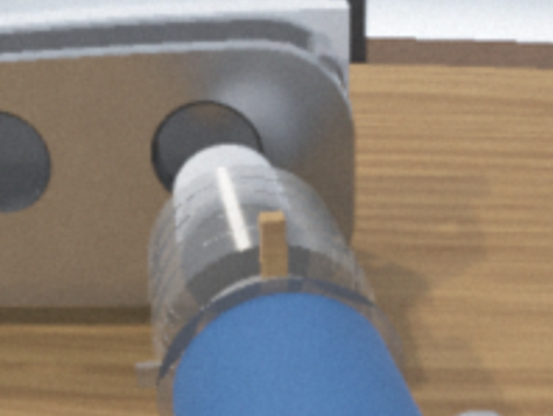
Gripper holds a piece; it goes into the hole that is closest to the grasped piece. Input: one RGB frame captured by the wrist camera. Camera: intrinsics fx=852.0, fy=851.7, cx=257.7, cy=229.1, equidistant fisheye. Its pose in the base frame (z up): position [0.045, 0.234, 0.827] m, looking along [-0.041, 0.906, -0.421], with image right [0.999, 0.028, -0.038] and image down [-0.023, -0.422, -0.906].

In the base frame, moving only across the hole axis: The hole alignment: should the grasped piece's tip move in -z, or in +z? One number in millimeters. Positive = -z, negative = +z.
-4
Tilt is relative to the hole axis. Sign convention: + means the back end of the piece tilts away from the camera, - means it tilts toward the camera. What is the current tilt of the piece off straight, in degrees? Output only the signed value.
-4
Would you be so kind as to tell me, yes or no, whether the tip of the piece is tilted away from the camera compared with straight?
Yes
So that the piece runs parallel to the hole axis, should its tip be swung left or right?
right
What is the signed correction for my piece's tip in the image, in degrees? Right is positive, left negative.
9°
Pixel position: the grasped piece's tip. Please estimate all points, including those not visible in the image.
(226, 194)
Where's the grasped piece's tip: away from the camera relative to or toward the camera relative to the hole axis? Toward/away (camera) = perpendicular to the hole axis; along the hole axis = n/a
away
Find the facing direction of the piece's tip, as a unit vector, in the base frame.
[-0.17, 0.99, -0.03]
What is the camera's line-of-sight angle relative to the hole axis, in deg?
21°
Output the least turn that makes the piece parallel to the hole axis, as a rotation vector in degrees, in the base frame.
[1, 0, -10]
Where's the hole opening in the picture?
(206, 155)
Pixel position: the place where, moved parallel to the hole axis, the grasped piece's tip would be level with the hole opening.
(229, 175)
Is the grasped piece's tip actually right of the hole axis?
yes
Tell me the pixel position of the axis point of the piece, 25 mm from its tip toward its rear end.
(243, 254)
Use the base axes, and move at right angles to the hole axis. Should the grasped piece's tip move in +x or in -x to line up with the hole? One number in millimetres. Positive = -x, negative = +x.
4
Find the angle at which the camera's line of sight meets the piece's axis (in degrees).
21°
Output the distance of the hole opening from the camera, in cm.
15.5 cm
